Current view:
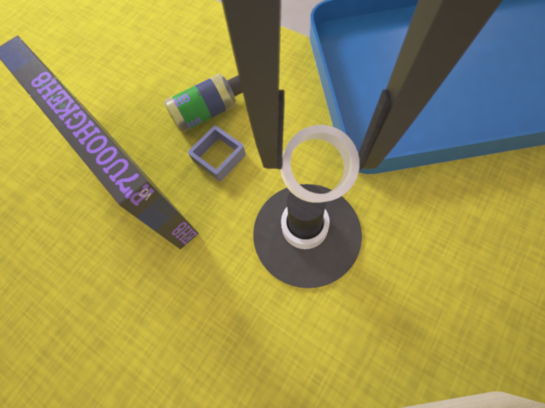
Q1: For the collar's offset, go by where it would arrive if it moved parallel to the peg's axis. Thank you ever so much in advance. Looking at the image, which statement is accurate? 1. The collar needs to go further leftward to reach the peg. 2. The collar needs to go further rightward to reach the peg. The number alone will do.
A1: 1

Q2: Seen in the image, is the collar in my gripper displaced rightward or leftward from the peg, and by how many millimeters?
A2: Rightward, 3.6 mm

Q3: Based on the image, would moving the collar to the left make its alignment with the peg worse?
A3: No

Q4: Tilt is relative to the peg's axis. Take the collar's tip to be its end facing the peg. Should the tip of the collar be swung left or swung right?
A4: It should be swung right.

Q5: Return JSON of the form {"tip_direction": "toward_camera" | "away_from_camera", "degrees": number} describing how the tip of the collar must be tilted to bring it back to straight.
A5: {"tip_direction": "toward_camera", "degrees": 20}

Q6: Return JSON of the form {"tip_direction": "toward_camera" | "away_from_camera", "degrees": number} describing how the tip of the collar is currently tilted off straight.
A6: {"tip_direction": "away_from_camera", "degrees": 20}
